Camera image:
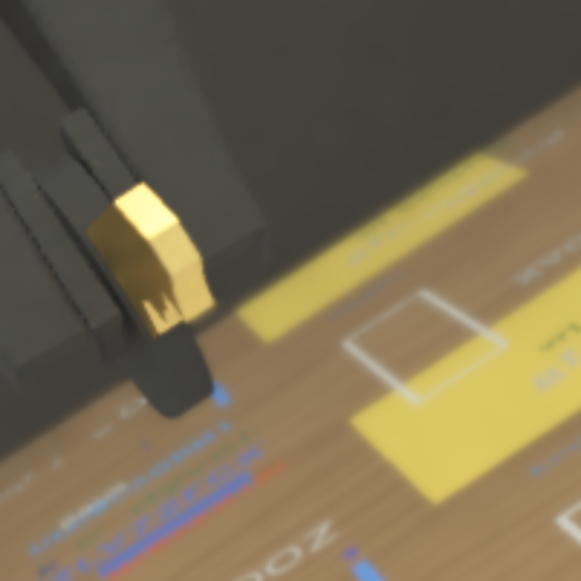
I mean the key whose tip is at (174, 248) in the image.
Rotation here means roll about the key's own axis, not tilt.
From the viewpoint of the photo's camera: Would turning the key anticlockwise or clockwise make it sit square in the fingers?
clockwise
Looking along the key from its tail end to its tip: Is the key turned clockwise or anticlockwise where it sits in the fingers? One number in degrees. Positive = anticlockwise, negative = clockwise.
-3
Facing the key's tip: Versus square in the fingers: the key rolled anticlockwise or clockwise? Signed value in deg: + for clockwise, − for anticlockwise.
-3
